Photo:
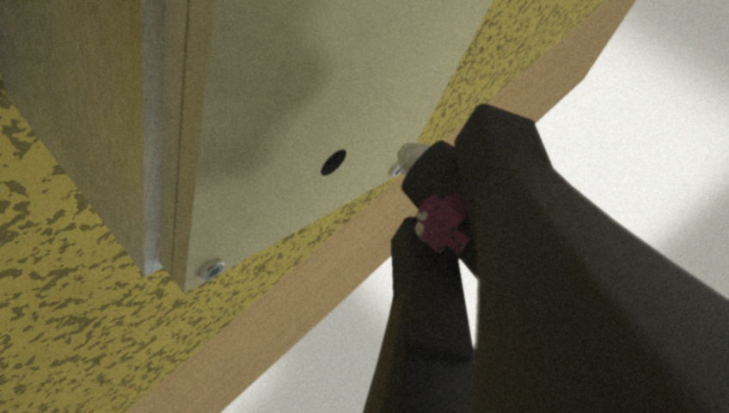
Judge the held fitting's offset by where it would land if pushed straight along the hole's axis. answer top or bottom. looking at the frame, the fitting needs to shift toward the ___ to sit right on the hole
bottom
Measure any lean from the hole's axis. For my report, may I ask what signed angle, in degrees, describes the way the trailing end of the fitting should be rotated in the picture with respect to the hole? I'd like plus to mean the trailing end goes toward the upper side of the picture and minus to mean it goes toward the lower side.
-2°
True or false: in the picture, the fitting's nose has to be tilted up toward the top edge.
True
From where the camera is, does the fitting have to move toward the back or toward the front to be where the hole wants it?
back
